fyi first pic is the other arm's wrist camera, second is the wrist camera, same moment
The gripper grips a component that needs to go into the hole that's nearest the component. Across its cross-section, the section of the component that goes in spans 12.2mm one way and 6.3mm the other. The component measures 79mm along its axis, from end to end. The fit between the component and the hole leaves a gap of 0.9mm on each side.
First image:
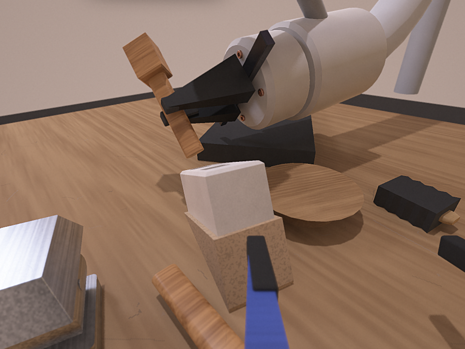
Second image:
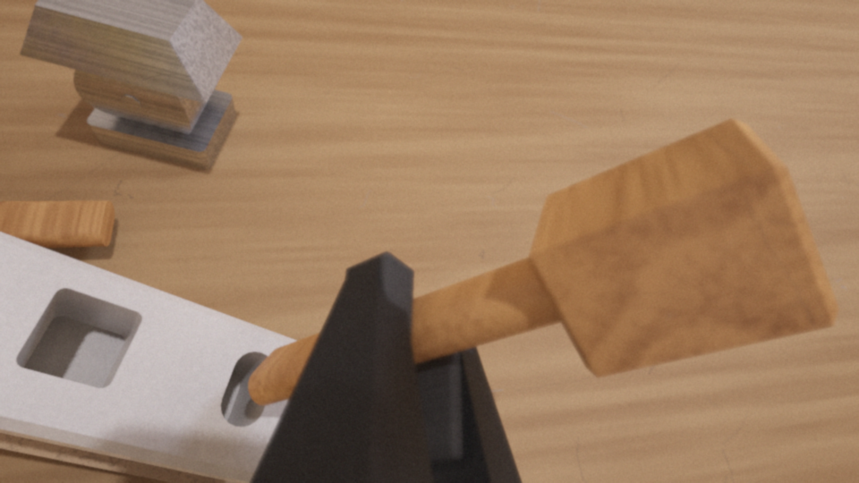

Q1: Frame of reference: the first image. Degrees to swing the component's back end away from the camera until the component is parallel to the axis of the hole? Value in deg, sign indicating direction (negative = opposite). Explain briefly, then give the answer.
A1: If it were straight, the component would be seen about 91° from end-on
It's seen about 104° from end-on
Its back end leans 104 - 91 = 13° away from the camera, so its leading end points toward the camera
Final answer: -13
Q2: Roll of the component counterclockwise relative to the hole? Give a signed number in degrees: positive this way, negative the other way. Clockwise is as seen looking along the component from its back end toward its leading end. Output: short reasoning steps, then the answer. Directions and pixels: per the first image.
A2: Across its leading end, its midline runs from (186, 158) to (203, 148)
Matched to the hole, that would run from (186, 157) to (203, 150)
So it's rolled about 28° clockwise
Final answer: -28
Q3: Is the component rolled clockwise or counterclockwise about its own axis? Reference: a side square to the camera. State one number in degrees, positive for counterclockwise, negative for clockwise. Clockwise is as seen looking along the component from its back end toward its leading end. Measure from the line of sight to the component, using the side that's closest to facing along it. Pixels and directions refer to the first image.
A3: -13
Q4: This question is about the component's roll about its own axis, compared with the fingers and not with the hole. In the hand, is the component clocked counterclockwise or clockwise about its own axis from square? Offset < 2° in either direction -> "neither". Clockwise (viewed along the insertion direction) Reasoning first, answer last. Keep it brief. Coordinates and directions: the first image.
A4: Across its leading end, its midline runs from (186, 158) to (203, 148)
Square in the fingers, that would run from (186, 157) to (203, 150)
So it's rolled about 30° clockwise
Final answer: clockwise
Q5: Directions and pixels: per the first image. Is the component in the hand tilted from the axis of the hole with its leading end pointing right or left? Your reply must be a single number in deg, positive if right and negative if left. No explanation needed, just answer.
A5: 15
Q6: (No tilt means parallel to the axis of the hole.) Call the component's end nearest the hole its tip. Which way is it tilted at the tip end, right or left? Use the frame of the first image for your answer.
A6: right
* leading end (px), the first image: (195, 153)
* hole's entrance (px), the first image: (201, 167)
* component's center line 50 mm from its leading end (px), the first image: (159, 84)
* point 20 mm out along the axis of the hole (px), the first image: (194, 134)
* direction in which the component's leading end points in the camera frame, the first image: [0.46, 0.88, -0.10]
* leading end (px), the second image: (273, 375)
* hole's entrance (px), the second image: (249, 388)
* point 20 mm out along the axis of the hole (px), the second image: (289, 375)
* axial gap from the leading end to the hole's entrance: 8.9 mm
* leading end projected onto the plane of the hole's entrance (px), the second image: (256, 380)
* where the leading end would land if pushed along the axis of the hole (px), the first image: (198, 168)
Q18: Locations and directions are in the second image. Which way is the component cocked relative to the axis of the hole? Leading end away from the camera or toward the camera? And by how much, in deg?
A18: toward, 20°
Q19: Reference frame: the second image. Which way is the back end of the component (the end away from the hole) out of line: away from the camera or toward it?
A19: Away from the camera
